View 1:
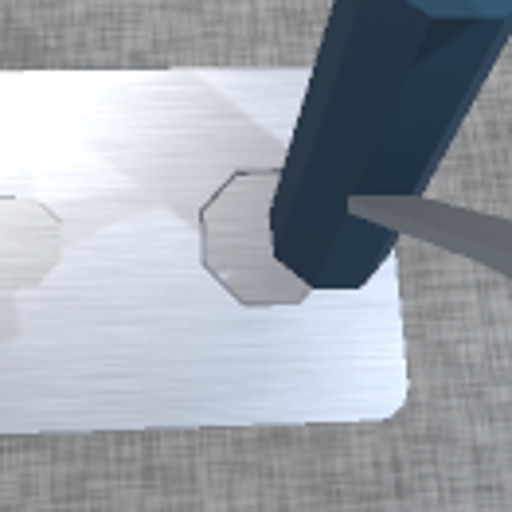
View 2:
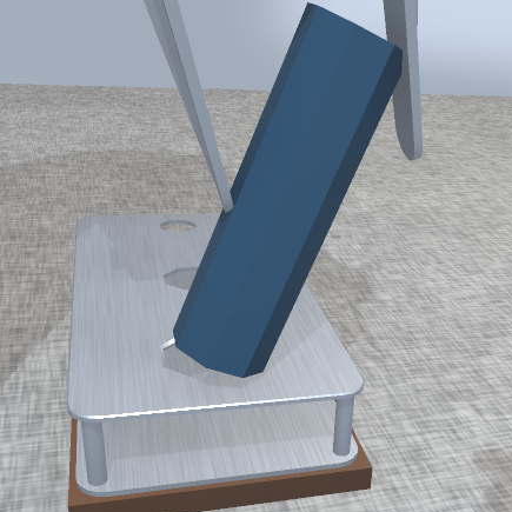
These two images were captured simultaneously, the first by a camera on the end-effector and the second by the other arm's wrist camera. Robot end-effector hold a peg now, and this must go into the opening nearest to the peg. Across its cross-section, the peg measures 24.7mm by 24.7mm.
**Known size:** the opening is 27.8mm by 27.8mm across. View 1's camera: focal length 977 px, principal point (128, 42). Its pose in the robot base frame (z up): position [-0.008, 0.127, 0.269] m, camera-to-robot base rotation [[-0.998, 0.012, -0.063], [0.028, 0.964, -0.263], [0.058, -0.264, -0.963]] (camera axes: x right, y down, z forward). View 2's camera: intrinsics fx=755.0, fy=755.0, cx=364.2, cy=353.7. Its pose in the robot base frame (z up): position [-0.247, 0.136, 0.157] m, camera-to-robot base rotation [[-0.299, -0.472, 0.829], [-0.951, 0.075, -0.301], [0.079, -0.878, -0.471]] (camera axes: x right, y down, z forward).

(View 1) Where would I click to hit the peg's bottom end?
(328, 234)
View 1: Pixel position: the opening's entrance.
(267, 236)
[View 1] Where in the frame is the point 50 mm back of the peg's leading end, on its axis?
(383, 104)
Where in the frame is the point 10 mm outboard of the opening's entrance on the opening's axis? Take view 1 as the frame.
(276, 232)
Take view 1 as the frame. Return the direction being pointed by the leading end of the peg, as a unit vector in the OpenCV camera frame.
[-0.03, 0.61, 0.79]
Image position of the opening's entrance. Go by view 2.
(214, 352)
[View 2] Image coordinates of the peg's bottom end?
(218, 351)
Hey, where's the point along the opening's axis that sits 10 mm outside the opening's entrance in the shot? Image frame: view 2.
(213, 321)
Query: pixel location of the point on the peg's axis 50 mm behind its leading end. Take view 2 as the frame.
(292, 182)
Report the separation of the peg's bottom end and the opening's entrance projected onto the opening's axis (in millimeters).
7 mm
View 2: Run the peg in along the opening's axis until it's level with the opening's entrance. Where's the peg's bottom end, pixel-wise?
(218, 372)
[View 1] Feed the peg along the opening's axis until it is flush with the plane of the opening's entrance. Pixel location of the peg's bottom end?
(320, 236)
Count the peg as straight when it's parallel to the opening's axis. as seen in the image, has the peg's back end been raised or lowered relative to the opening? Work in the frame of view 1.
it's been raised.
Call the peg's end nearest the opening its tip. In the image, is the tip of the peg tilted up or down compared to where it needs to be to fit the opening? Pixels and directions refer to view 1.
down
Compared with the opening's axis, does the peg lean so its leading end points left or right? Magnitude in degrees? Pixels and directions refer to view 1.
Right, 1°
